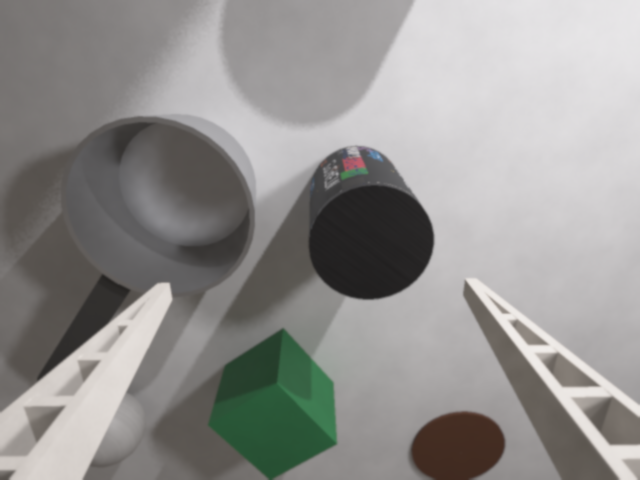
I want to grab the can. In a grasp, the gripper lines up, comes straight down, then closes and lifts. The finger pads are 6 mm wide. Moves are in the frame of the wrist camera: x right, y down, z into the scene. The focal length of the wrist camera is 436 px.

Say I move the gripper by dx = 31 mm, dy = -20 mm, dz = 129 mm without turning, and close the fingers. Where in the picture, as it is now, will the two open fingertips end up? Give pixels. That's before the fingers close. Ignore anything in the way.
(290, 234) and (444, 232)

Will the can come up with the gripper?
Yes.

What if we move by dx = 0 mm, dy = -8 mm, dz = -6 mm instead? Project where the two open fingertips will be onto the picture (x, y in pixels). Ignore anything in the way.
(164, 267) and (470, 262)
